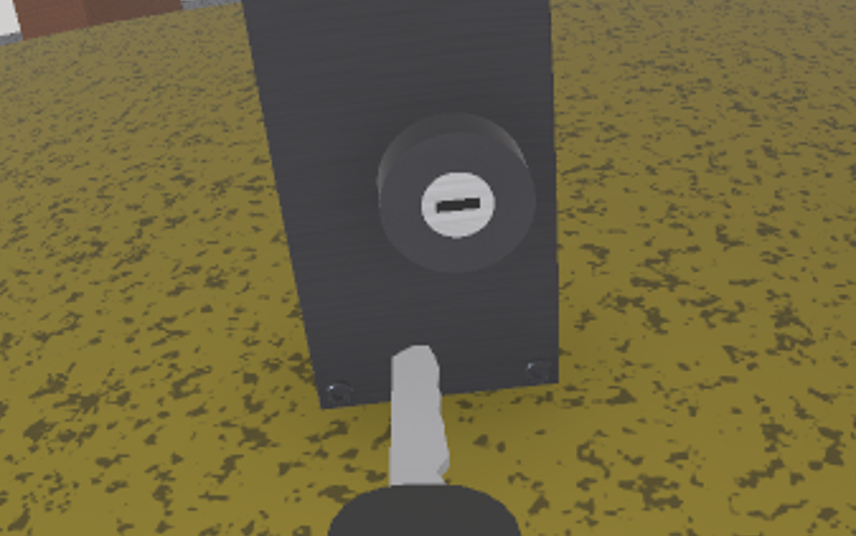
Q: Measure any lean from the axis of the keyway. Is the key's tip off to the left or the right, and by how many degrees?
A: The right, 3°

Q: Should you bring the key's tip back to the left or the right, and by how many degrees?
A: The left, 3°

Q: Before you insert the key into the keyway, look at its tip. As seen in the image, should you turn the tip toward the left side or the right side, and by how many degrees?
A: The left side, 3 degrees

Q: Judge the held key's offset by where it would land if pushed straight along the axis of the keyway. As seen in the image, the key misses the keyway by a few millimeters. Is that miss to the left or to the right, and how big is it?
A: To the left, 11 mm

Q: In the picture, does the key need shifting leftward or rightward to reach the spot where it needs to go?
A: It needs shifting rightward.

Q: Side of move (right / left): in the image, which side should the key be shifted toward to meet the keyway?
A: Right
